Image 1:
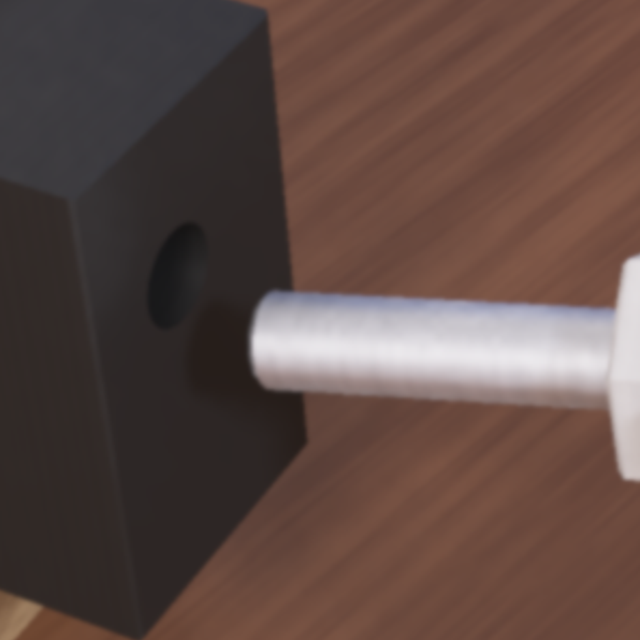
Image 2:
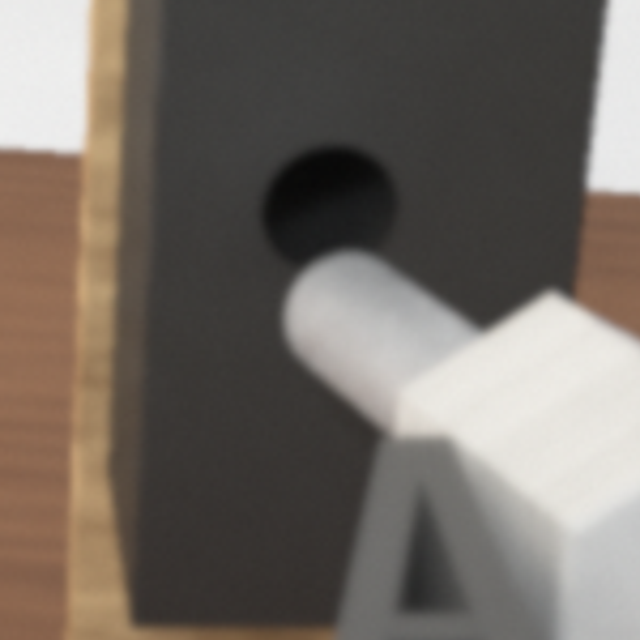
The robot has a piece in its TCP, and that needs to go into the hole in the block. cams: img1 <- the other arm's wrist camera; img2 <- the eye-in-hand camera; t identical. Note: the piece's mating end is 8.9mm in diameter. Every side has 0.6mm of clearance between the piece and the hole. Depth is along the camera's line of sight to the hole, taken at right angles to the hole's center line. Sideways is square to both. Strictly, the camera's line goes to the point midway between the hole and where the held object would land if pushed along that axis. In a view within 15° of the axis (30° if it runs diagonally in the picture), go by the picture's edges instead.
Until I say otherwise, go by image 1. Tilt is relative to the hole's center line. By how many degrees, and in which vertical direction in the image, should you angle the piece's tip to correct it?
14° up

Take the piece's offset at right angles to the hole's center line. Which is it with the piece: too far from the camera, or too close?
Too far from the camera, 3.1 mm.

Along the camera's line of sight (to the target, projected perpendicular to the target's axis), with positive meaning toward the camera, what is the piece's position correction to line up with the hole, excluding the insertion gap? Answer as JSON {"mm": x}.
{"mm": 3.1}

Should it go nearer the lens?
Yes

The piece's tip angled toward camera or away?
toward

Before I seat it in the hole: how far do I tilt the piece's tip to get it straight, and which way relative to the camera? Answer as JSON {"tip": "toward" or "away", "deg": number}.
{"tip": "away", "deg": 4}

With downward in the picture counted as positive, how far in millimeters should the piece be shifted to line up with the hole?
-3.1 mm
